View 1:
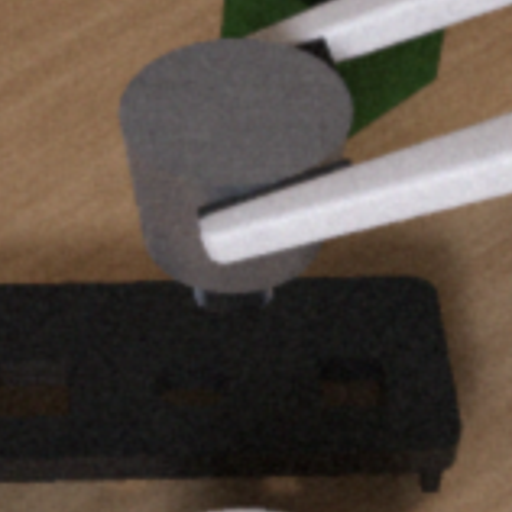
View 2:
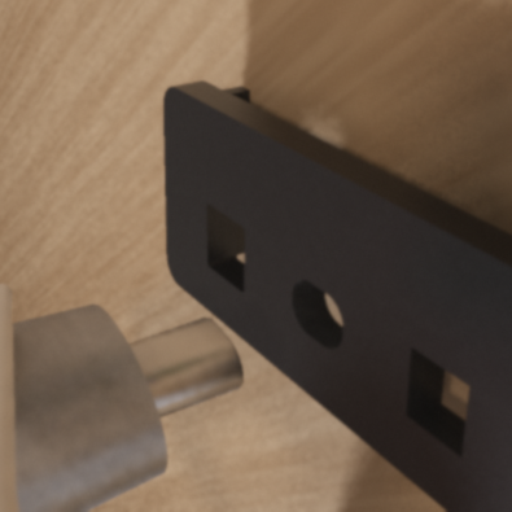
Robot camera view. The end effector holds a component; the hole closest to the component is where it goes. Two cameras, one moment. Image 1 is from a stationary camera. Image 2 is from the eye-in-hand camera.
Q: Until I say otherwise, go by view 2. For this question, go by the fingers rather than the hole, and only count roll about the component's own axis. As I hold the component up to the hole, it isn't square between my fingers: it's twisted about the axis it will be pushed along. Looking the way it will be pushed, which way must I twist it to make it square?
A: Counterclockwise
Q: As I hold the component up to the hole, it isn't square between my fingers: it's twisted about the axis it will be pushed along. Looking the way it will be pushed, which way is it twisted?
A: Clockwise
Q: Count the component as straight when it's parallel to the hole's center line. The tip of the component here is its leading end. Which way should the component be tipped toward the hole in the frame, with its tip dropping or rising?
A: dropping
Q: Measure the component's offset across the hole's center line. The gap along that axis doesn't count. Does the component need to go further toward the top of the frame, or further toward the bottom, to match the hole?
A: Further toward the top
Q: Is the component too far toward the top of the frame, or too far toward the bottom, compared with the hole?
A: Too far toward the bottom
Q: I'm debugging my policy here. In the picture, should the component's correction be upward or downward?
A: Upward
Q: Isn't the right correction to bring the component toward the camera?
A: No
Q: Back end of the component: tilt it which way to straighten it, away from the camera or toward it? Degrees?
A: Toward the camera, 7.5°
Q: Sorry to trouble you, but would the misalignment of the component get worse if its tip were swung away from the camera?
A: No
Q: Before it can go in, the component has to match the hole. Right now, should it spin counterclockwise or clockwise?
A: counterclockwise
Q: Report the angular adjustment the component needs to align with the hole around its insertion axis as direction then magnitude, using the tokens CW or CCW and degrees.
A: CCW 5.2
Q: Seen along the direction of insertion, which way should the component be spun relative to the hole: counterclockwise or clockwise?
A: It should be spun counterclockwise.
